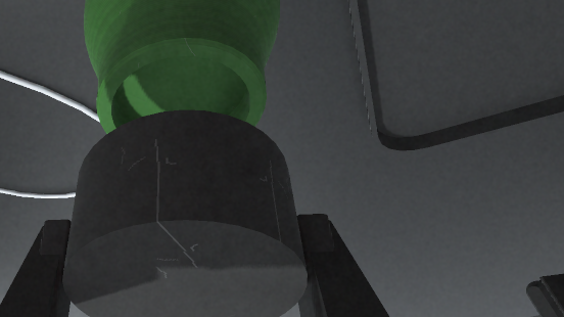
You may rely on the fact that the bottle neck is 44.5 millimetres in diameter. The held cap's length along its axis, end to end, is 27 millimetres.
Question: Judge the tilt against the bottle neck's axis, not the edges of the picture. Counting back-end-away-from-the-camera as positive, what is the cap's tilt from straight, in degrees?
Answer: -9 degrees

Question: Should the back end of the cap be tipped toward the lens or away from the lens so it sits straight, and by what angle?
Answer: Away from the lens, 9°

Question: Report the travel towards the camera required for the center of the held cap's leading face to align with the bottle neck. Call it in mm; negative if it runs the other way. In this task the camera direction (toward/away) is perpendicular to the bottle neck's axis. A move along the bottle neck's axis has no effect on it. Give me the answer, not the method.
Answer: -1.6
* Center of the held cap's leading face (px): (179, 194)
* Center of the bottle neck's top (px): (179, 113)
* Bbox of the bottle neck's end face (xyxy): [99, 44, 262, 162]
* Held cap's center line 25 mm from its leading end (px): (180, 285)
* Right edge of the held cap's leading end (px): (286, 191)
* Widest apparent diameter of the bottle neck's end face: 163 px
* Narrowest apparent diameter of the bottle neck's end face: 117 px
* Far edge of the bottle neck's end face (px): (179, 162)
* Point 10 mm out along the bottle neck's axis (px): (179, 144)
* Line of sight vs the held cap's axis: 49°
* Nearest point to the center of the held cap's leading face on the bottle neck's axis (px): (179, 198)
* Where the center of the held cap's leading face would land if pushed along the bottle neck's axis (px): (179, 109)
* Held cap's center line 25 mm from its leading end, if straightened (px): (180, 292)
